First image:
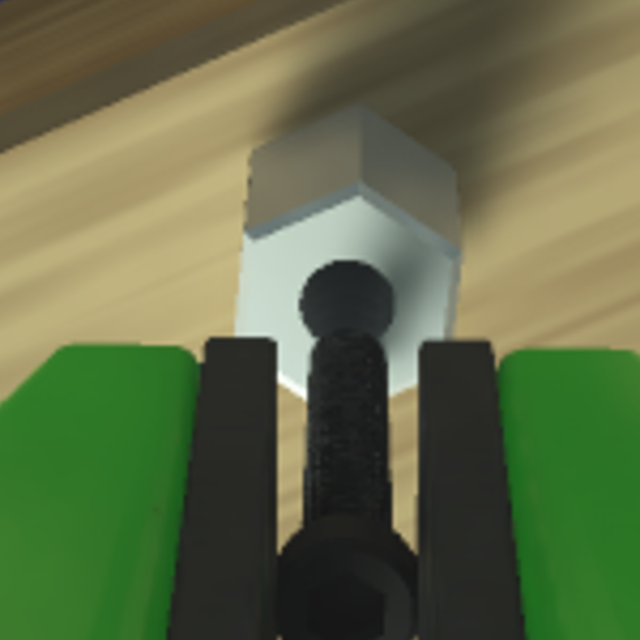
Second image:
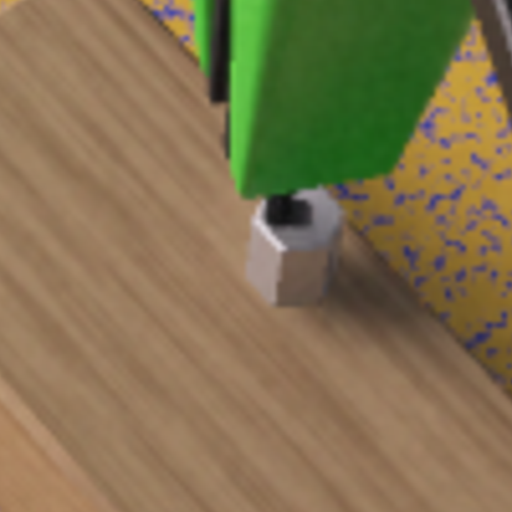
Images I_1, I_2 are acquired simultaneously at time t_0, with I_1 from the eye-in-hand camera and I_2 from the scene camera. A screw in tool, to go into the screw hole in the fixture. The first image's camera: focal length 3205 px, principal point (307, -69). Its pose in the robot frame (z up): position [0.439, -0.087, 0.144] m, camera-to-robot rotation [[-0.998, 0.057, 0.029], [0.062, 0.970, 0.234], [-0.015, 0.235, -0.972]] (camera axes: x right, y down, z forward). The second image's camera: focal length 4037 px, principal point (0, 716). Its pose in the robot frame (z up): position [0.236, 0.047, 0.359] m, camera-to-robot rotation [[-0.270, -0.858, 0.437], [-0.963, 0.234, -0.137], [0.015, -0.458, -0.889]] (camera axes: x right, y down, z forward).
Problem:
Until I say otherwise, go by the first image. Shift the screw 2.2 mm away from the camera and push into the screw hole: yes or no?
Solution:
No. That move goes the wrong way. Move the screw 2.2 mm toward the camera. Then guide it straight in.
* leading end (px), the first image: (348, 363)
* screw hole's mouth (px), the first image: (347, 305)
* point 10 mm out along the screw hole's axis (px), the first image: (346, 408)
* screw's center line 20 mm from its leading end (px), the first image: (346, 602)
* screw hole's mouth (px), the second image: (299, 213)
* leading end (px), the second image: (277, 217)
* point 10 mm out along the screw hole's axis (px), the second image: (308, 154)
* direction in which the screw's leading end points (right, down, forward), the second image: [-0.01, 0.46, 0.89]
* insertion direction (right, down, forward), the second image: [-0.01, 0.46, 0.89]
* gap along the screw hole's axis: 0.1 mm
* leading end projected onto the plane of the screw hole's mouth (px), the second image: (277, 217)
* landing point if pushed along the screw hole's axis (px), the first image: (348, 362)

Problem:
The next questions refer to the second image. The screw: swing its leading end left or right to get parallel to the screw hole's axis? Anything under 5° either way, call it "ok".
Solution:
ok

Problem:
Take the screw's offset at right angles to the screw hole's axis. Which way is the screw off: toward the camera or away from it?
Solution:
Toward the camera, 0.8 mm.

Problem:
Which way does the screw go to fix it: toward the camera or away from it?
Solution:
Away from the camera, 0.8 mm.
